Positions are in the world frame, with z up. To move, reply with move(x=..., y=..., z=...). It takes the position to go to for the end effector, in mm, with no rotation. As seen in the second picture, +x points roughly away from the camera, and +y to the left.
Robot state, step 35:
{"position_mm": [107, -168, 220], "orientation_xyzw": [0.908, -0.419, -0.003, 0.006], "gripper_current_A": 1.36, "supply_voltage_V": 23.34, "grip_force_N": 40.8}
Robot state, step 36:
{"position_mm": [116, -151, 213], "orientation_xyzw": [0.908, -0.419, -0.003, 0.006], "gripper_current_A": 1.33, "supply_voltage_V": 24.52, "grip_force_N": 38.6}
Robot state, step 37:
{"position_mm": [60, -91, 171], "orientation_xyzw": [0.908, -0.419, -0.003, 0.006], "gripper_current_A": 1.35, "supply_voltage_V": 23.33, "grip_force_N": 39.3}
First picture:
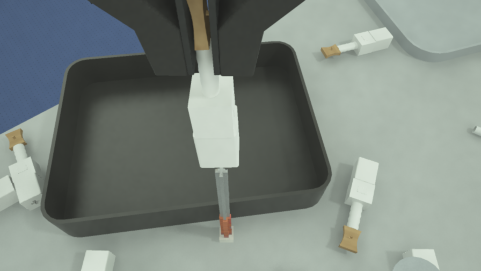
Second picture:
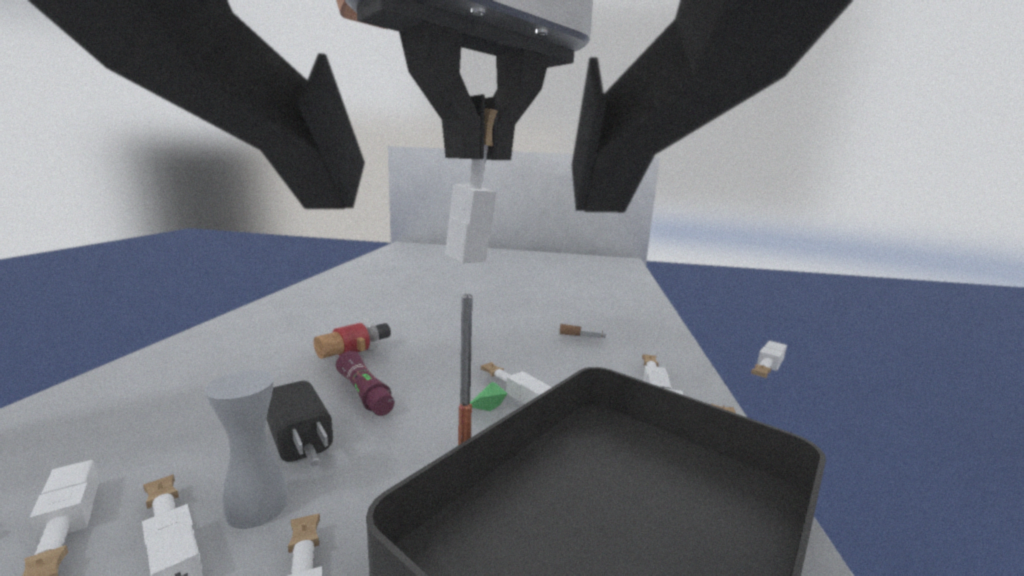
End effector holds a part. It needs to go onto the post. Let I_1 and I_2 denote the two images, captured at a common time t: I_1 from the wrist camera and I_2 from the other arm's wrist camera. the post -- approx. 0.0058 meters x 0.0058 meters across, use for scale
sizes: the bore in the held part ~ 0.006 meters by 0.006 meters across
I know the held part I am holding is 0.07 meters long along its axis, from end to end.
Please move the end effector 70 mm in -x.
move(x=-10, y=-91, z=171)
